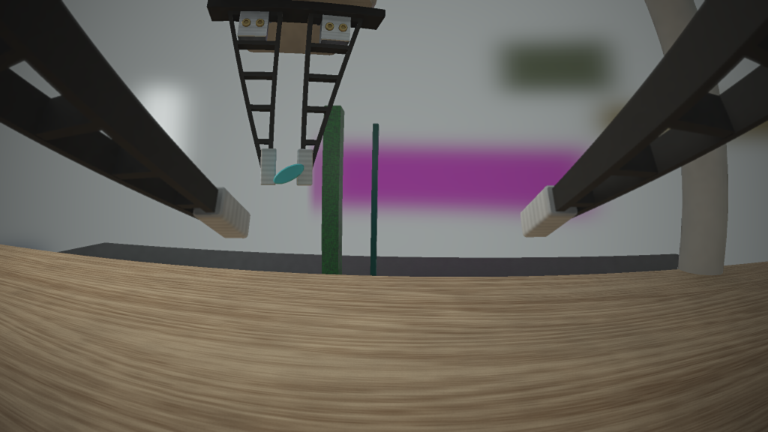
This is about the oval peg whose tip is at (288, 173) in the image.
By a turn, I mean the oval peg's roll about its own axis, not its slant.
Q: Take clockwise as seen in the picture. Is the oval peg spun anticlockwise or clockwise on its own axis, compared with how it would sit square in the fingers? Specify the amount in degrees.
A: Anticlockwise, 28°
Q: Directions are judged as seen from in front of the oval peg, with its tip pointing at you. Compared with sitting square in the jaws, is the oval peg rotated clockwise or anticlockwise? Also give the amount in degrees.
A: Anticlockwise, 28°
